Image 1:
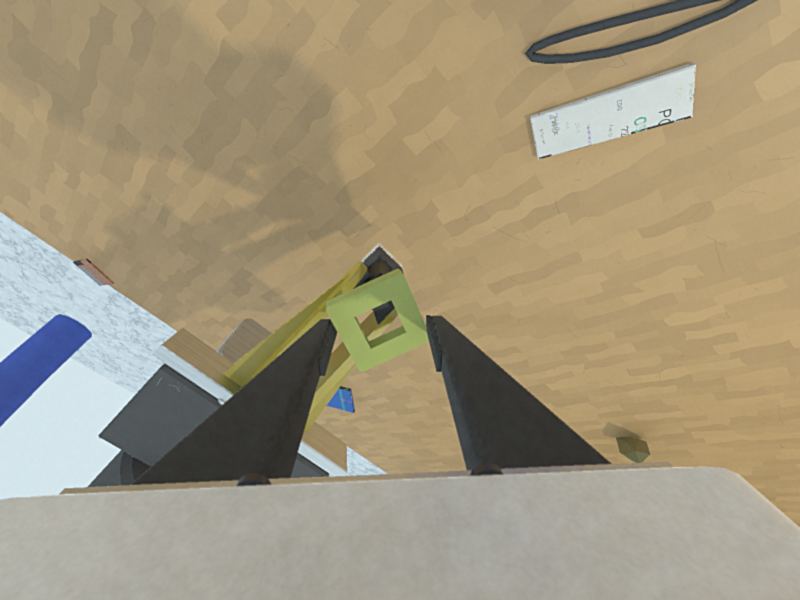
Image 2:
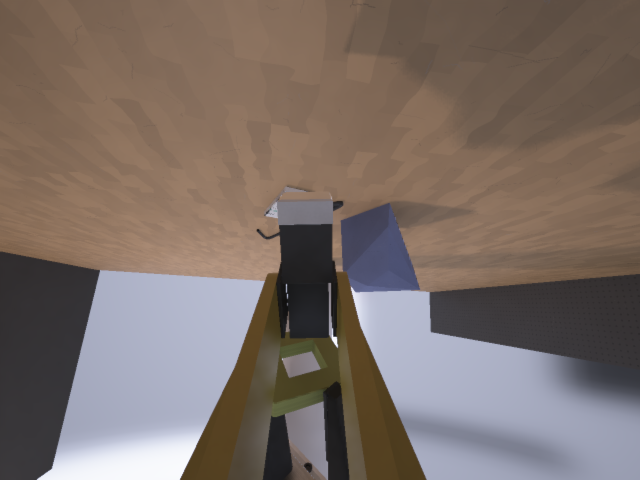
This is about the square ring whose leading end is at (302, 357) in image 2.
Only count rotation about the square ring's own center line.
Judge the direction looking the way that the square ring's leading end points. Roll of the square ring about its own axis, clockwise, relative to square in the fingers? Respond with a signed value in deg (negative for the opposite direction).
-21
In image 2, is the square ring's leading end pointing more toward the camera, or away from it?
toward
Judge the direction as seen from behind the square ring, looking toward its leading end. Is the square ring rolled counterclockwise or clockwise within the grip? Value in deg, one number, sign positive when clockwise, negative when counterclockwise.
-21
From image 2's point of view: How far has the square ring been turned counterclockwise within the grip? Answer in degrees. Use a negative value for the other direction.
-21
